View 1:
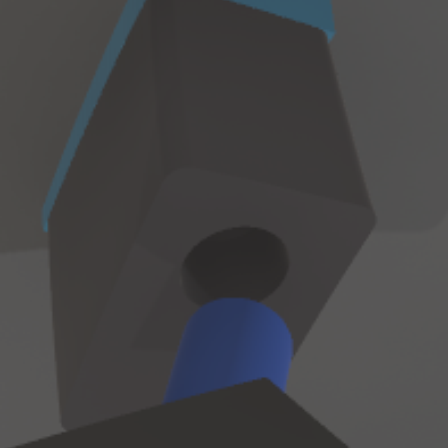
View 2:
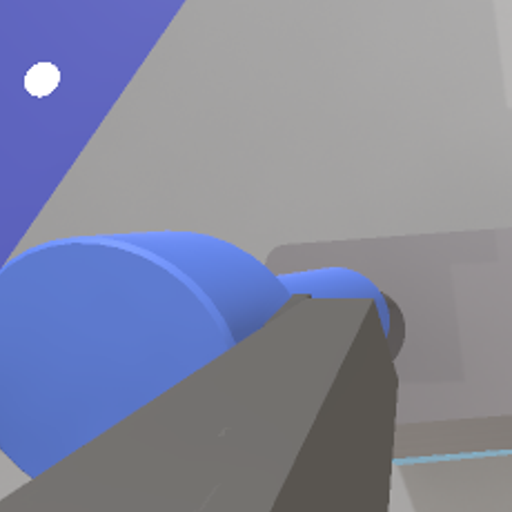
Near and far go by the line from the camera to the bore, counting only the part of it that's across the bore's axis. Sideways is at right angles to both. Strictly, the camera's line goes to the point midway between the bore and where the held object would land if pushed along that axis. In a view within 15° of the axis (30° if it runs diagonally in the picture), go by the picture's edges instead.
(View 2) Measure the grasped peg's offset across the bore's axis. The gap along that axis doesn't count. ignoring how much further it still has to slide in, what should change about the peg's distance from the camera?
make it farther

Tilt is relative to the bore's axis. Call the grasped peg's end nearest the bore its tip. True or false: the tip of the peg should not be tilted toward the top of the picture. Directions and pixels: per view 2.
True

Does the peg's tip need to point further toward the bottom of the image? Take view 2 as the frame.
Yes

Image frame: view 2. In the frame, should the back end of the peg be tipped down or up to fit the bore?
up
